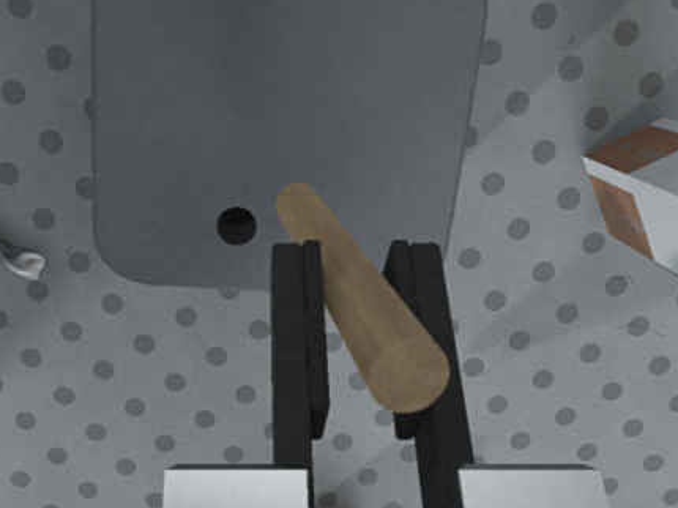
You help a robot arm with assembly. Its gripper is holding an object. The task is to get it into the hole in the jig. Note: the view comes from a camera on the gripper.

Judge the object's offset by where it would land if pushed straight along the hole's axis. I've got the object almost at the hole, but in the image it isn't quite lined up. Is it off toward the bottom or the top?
top
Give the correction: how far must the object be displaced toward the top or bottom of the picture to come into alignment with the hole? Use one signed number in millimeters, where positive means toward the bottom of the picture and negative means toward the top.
+9.5 mm
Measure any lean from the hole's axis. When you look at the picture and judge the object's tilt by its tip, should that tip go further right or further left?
The tip should go further right.
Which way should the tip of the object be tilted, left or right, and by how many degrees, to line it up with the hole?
Right, 6 degrees
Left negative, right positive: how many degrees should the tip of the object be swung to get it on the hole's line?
6°
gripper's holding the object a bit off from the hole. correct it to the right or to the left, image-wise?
to the left
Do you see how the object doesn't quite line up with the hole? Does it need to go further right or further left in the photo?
It needs to go further left.
